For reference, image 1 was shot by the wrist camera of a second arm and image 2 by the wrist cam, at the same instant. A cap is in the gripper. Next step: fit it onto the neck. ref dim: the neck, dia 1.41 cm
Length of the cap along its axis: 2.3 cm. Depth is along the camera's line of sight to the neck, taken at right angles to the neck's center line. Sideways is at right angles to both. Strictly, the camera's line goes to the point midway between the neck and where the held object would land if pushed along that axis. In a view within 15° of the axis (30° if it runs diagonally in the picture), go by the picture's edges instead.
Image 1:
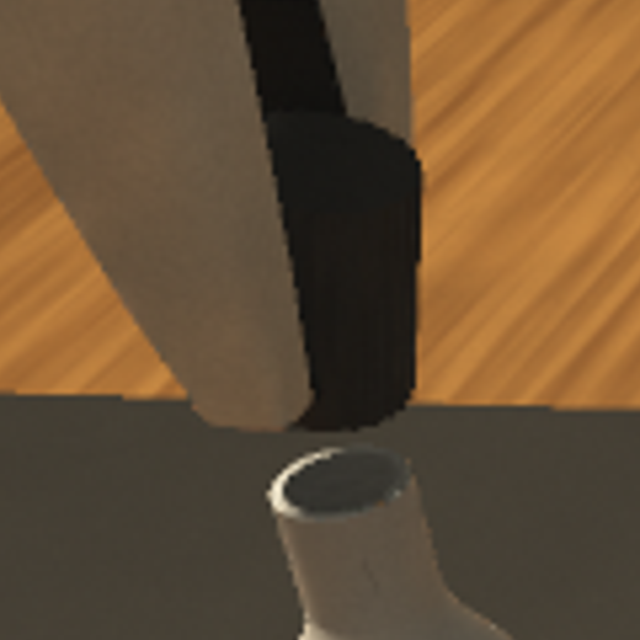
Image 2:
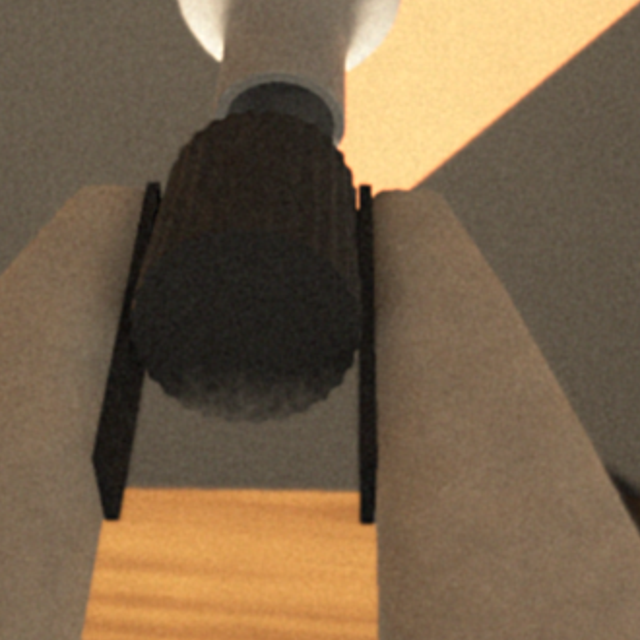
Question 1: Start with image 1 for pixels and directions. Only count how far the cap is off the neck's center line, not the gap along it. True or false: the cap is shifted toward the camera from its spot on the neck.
False
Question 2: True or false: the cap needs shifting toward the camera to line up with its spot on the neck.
True
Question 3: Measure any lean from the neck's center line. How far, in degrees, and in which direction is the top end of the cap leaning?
13.4° to the right
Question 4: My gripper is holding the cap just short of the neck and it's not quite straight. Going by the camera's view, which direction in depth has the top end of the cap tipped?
Toward the camera
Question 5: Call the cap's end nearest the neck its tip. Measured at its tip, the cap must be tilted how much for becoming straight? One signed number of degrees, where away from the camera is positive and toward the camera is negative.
-8.0°
